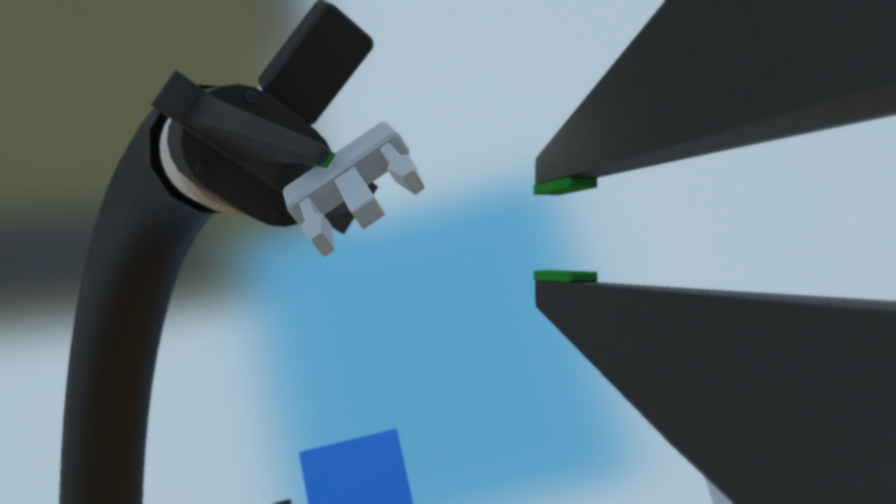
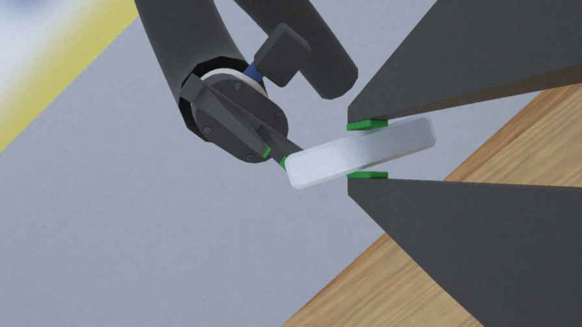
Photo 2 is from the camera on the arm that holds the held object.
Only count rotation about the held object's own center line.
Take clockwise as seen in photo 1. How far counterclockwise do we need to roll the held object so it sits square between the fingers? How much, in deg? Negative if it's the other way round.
18
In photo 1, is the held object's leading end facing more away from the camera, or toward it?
Toward
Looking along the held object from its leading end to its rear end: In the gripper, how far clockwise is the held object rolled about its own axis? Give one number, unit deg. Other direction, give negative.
18
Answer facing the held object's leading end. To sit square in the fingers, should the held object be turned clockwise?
No
